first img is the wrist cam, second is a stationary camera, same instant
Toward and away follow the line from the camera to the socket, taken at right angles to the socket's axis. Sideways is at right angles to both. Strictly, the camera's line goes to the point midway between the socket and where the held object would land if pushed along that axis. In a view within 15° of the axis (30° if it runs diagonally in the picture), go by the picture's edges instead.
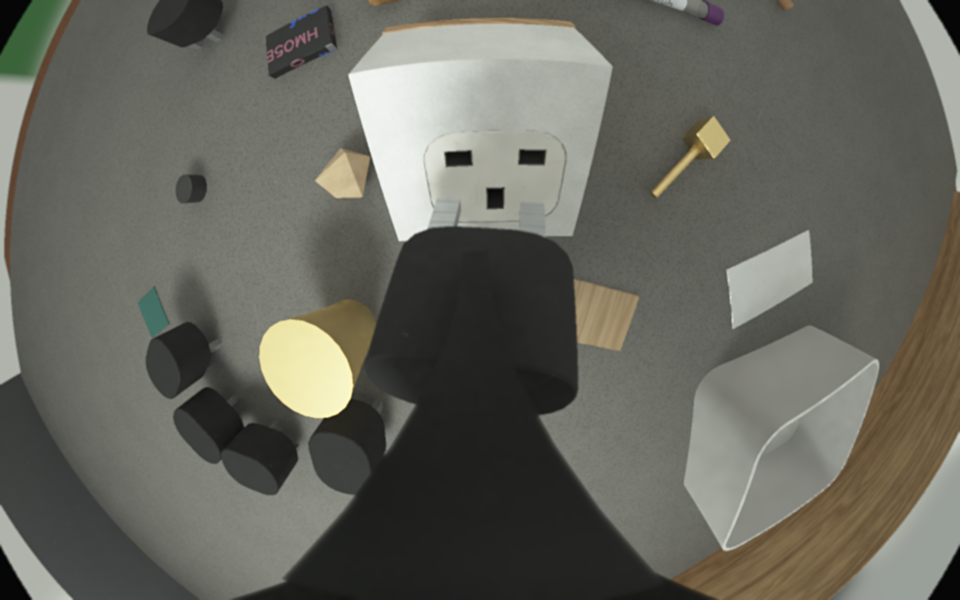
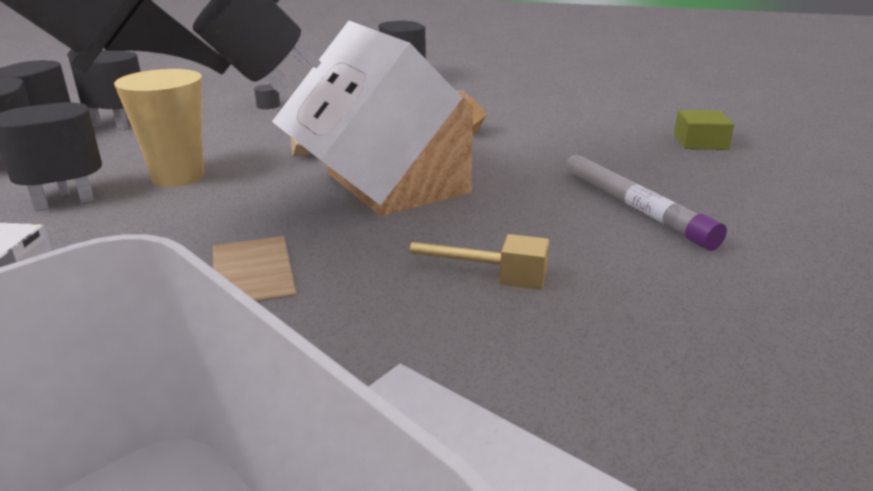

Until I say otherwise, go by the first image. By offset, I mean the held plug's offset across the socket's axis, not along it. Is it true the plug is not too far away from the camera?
No
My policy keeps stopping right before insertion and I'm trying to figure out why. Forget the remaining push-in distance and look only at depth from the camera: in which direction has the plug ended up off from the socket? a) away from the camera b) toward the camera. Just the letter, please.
a
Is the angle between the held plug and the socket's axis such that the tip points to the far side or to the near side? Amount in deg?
far side, 4°
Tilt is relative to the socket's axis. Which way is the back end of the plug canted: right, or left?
It's canted left.
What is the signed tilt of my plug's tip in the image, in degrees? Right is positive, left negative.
7°
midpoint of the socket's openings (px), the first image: (495,181)
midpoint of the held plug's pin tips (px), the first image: (490,230)
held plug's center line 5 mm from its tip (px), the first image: (488,242)
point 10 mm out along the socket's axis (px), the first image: (496,202)
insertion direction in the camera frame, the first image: [-0.01, -0.86, 0.50]
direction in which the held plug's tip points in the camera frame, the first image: [0.11, -0.82, 0.56]
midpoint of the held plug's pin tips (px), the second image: (297,77)
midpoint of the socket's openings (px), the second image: (330,97)
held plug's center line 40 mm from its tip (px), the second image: (232,15)
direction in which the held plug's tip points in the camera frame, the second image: [0.62, 0.56, 0.55]
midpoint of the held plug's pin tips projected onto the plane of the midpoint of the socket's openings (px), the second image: (325,100)
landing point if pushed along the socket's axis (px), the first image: (488,187)
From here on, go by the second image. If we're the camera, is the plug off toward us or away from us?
away from us
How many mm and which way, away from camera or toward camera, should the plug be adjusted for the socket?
2.0 mm toward the camera.
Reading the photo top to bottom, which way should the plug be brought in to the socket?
Toward the top
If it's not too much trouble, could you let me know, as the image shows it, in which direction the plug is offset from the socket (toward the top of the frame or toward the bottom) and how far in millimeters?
Toward the bottom of the frame, 2.5 mm
